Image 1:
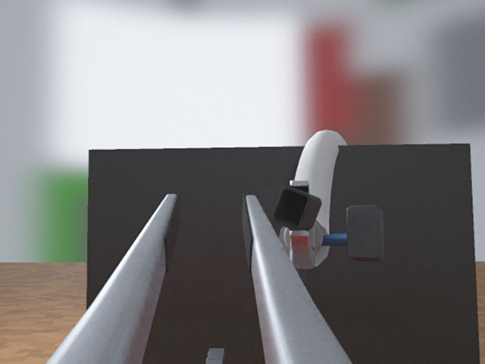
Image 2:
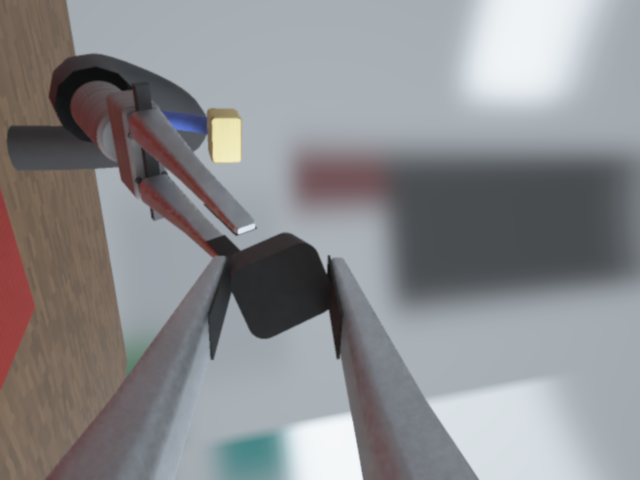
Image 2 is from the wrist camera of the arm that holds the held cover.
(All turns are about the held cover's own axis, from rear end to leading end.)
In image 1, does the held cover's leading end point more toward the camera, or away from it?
toward
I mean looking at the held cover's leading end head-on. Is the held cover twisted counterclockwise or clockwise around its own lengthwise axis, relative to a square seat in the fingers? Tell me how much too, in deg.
clockwise, 24°
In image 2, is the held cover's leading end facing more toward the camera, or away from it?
away
